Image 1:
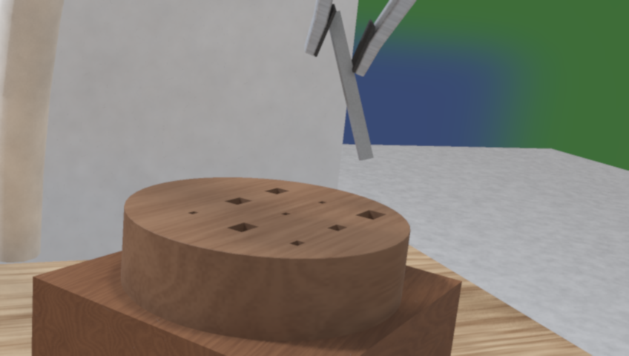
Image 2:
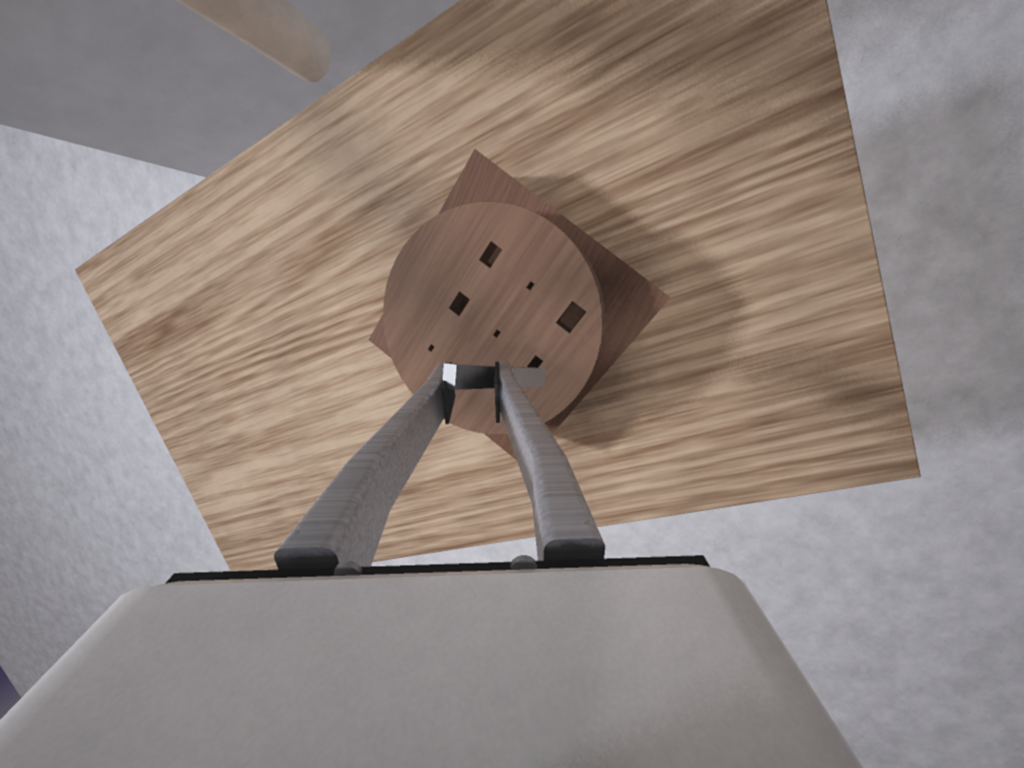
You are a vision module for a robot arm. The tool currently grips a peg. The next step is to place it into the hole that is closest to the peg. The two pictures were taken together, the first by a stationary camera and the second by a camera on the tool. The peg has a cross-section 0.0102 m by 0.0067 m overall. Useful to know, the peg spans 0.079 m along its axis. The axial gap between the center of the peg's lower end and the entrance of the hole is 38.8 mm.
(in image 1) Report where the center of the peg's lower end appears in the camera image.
[366, 159]

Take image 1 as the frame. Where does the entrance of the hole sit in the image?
[337, 227]

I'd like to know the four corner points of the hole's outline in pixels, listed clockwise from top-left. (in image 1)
[327, 228], [336, 224], [347, 227], [338, 231]

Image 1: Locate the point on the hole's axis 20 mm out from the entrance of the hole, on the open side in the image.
[341, 191]

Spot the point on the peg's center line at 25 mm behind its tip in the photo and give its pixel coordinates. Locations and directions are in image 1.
[355, 113]

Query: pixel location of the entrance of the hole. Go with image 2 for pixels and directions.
[534, 363]

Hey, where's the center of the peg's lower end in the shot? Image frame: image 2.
[540, 376]

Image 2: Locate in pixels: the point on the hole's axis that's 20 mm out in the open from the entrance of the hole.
[528, 369]

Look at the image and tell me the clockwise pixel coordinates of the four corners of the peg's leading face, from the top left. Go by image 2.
[536, 367], [546, 368], [544, 386], [534, 384]

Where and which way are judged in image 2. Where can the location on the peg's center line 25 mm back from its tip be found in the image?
[517, 376]

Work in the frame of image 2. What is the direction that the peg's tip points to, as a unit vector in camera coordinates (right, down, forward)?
[0.54, -0.01, 0.84]

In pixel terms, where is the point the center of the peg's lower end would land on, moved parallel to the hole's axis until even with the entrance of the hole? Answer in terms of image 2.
[551, 364]

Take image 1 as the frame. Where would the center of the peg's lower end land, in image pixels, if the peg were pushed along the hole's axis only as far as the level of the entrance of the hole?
[358, 229]

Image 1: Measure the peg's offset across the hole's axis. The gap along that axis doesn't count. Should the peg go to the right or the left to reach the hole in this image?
The left

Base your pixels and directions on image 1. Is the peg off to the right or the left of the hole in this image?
The right

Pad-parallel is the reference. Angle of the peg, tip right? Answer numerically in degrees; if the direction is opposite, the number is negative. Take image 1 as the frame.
34

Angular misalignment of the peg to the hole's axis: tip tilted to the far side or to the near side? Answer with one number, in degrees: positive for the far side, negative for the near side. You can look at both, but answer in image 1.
-9

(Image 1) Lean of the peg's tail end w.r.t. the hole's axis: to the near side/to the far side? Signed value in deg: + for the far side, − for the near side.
9

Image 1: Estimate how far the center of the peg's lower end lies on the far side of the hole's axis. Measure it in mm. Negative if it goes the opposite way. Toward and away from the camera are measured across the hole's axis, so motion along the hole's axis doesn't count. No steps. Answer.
2.2

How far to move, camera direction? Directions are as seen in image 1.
2.2 mm toward the camera.

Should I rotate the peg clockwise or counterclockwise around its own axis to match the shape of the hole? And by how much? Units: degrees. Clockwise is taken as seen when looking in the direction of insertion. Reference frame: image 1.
36 deg clockwise

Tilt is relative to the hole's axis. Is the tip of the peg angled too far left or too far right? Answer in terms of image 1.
Too far right

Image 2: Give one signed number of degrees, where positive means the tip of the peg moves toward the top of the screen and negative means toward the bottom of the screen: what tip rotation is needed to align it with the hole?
11
